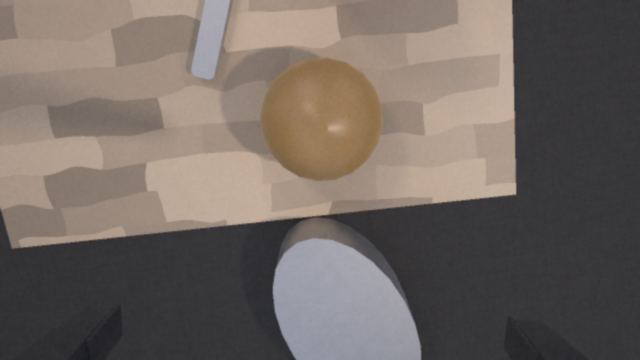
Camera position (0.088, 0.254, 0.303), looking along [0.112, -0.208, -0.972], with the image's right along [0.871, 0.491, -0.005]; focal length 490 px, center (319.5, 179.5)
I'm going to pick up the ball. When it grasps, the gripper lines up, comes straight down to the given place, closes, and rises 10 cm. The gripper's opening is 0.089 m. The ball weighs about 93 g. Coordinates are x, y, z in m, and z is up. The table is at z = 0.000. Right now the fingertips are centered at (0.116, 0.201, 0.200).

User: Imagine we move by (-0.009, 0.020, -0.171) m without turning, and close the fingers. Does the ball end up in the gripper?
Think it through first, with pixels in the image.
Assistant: Open fingertips: (243, 128) and (402, 133)
Their height above the table: 0.030 m
Way in: clear.
The fingers overlap it by 0.037 m from their tips.
Width at the pads: 0.066 m
Once gripped, the pads press on it about 10° from head-on.
Weight: about 93 g
Center of mass: (321, 120), 0.006 m horizontally from the middle of where it's gripped
The pads can hold that.
Answer: Yes.
